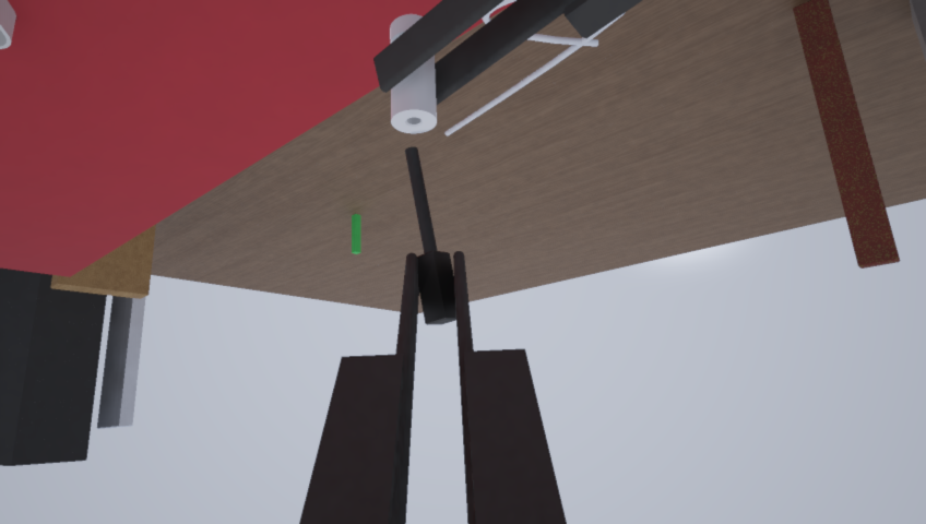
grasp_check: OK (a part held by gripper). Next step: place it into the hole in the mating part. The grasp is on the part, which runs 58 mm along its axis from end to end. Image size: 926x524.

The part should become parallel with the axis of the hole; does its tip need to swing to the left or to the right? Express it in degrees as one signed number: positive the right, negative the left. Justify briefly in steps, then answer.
Tip at (411, 149)
50 mm back along its center line: (439, 296)
If it were straight, that would be at (414, 297)
The difference has a component of 24.8 px to the right
At about 3.26 px/mm, that's 24.8 / 3.26 = 7.6 mm
Its rear end leans asin(7.6 / 50) = 9° that way, so its tip points to the left
Answer: +9
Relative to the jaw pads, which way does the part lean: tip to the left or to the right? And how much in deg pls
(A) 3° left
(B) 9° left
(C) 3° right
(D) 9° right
B
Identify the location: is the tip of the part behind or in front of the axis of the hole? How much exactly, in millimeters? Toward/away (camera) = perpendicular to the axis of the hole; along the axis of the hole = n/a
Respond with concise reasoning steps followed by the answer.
Tip at (411, 149), hole at (414, 122)
Gap along the axis ≈ 5.2 mm
Pushed straight in, it lands at (411, 135)
Its miss has a component of 13.6 px away from the viewer
Scale that way ≈ 1.57 px/mm
Offset = 13.6 / 1.57 = 8.7 mm
Answer: behind, 8.7 mm
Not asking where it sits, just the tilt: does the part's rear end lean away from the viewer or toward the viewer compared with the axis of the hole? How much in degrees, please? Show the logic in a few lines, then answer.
If it were straight, the part would be seen about 62° from end-on
It's seen about 65° from end-on
Its rear end leans 65 - 62 = 3° away from the viewer, so its tip points toward the viewer
Answer: away, 3°
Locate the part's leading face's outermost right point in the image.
(417, 148)
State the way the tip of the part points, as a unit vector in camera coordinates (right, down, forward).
[-0.19, -0.96, 0.23]
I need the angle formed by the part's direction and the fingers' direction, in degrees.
51°
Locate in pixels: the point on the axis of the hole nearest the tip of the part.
(414, 136)
